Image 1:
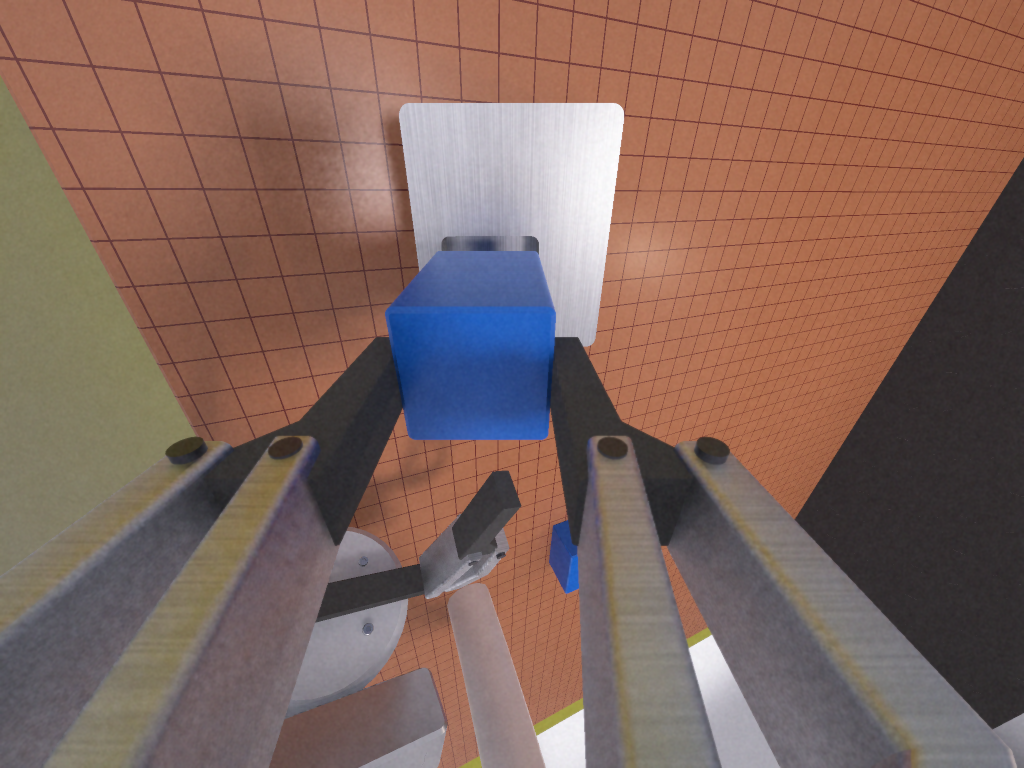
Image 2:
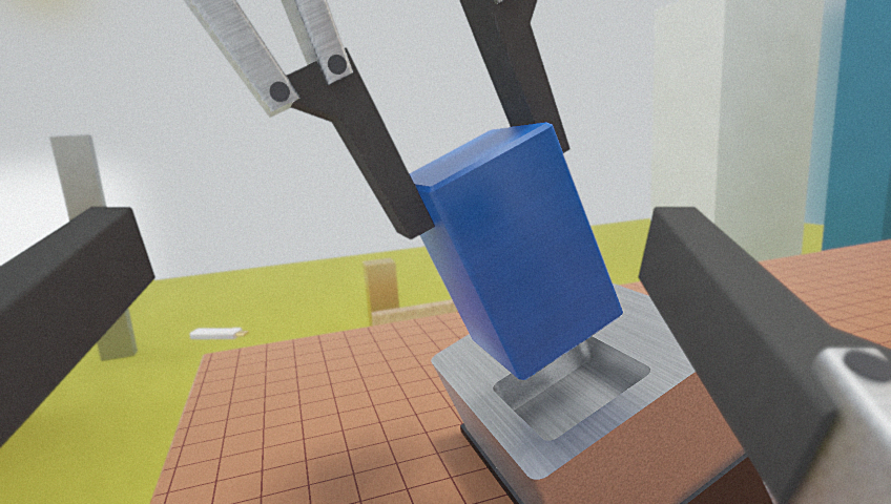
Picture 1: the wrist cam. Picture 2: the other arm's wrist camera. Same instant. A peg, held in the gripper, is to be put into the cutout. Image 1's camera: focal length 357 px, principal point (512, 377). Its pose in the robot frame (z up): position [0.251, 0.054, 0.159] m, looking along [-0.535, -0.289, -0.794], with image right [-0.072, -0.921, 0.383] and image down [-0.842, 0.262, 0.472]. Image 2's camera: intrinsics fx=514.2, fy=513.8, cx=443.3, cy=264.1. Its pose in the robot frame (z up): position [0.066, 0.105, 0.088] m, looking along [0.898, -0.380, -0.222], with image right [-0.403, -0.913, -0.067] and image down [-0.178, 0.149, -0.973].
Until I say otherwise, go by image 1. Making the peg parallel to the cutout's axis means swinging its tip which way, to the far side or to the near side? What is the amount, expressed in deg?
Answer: 0°

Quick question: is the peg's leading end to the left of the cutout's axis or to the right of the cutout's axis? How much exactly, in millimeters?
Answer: 0.3 mm left
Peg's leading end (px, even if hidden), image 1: (488, 300)
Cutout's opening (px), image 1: (491, 285)
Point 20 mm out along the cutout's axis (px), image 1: (489, 299)
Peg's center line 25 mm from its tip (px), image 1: (484, 324)
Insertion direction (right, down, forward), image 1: [-0.01, -0.51, 0.86]
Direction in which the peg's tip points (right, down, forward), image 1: [0.00, -0.51, 0.86]
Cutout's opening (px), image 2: (565, 379)
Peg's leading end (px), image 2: (543, 329)
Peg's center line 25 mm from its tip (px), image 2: (514, 265)
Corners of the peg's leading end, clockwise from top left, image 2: (475, 340), (557, 288), (621, 316), (524, 381)
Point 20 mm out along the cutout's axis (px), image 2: (545, 332)
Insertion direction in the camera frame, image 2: [0.41, 0.85, 0.32]
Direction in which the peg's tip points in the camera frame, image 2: [0.42, 0.85, 0.32]
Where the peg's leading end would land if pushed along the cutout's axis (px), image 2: (564, 379)
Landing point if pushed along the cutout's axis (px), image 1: (490, 285)
